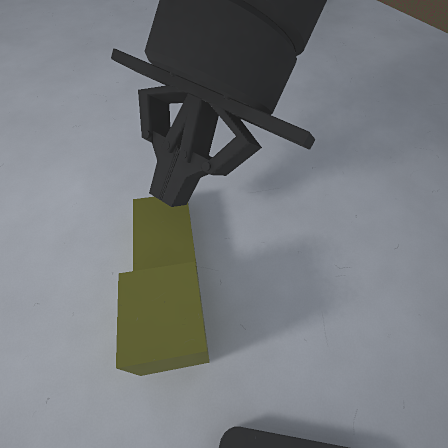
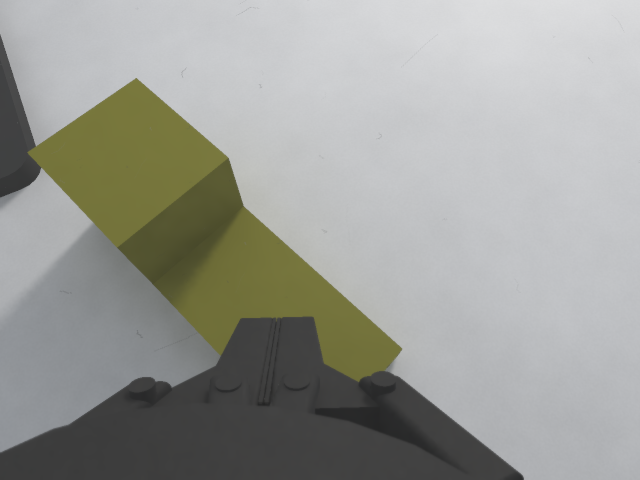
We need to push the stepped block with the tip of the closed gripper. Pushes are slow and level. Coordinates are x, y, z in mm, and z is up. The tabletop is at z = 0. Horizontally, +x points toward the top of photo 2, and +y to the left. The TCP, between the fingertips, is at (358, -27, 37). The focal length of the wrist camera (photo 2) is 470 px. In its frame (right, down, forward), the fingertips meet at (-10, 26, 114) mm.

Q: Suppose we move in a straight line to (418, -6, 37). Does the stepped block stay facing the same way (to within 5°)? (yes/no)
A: no

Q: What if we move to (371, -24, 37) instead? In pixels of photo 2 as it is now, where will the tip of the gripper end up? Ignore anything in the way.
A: (268, 295)

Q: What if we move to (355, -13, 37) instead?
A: (216, 360)
